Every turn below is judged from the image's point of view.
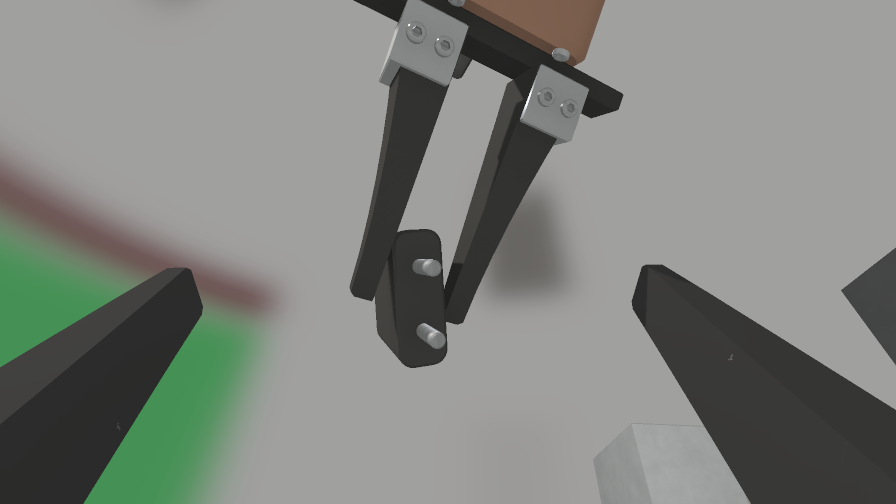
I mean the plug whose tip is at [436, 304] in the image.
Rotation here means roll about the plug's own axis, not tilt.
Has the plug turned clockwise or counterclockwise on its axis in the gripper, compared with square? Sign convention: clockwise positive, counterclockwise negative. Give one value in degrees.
-21
